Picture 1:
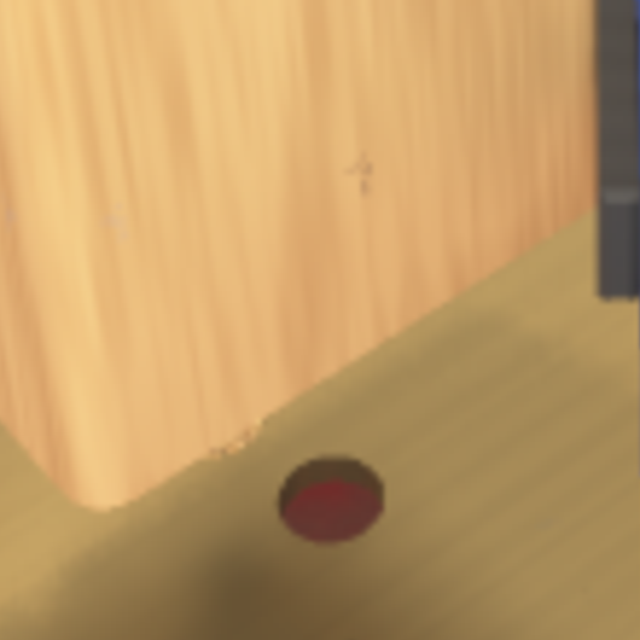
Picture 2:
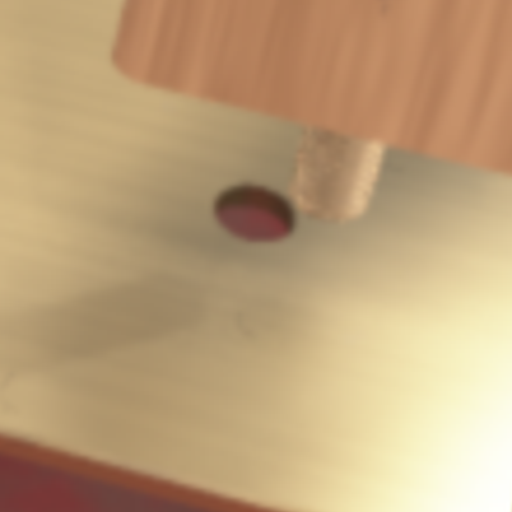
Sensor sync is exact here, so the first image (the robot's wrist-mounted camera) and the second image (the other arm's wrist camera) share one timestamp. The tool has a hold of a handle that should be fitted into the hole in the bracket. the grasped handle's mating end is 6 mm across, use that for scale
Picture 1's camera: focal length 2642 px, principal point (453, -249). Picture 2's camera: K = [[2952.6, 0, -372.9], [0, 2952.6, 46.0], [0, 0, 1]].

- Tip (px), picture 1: (215, 419)
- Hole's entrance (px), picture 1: (331, 499)
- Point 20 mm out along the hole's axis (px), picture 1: (311, 271)
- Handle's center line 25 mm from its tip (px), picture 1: (178, 112)
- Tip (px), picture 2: (327, 196)
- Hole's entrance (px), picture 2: (254, 213)
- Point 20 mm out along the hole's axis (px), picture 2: (303, 21)
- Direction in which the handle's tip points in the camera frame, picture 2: [-0.04, 0.75, 0.66]
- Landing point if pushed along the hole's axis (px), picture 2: (308, 264)
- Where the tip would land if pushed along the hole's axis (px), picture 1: (225, 499)
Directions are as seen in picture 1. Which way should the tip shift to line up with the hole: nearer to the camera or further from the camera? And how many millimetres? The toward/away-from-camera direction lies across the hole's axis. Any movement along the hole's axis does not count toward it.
Nearer, 1.0 mm
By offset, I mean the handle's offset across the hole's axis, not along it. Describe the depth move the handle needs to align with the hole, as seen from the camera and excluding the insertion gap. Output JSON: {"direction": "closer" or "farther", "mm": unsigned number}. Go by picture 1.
{"direction": "closer", "mm": 1.0}
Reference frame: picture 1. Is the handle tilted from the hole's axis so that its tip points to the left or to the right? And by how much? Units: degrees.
0°
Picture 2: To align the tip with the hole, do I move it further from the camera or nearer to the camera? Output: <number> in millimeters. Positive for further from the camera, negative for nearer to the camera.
4.1
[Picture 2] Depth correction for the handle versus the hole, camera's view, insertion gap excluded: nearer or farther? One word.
farther
